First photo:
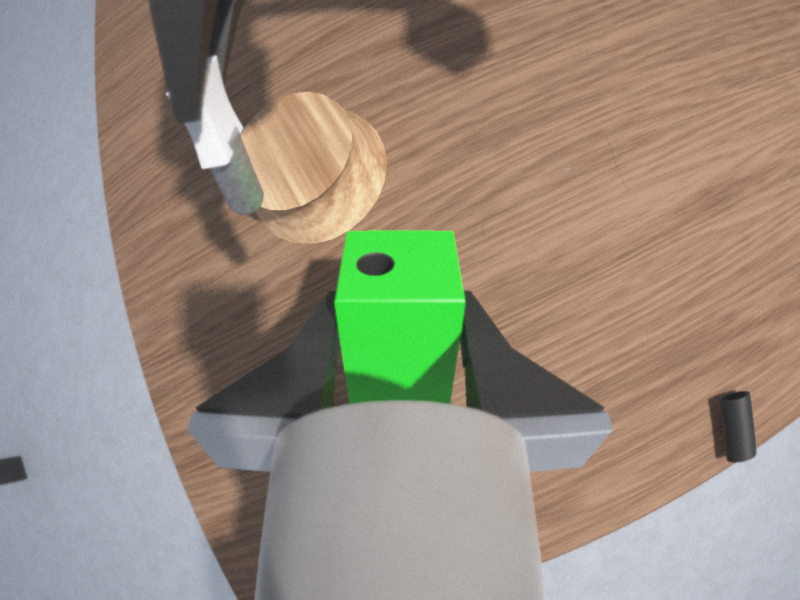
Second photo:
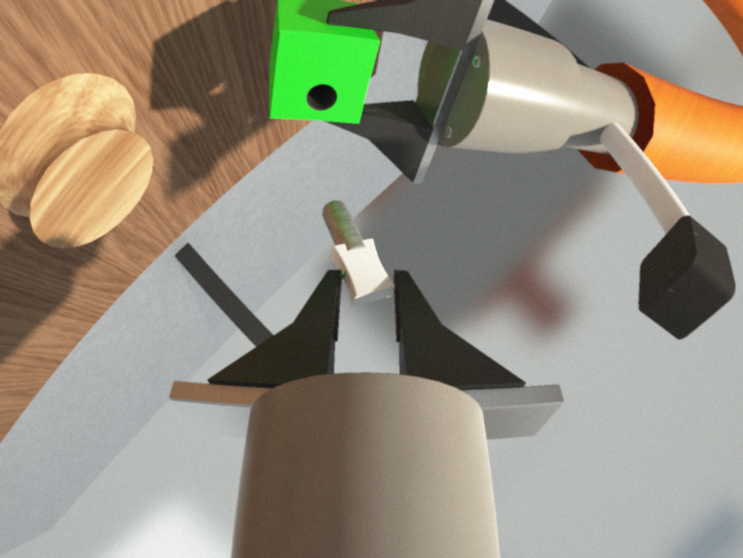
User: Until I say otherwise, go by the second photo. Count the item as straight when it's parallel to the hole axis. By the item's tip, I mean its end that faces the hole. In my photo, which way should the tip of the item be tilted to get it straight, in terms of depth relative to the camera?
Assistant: Away from the camera
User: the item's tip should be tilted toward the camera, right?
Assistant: no
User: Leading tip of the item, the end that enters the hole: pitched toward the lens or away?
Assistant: Toward the lens
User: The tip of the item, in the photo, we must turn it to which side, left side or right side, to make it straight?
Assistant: right
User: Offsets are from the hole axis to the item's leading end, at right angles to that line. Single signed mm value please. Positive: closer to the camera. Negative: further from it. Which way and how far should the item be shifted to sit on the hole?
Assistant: 33.0
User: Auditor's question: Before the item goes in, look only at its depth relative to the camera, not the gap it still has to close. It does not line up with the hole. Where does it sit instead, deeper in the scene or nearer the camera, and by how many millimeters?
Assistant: Deeper in the scene, 33.0 mm
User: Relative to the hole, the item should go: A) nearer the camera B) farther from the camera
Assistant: A
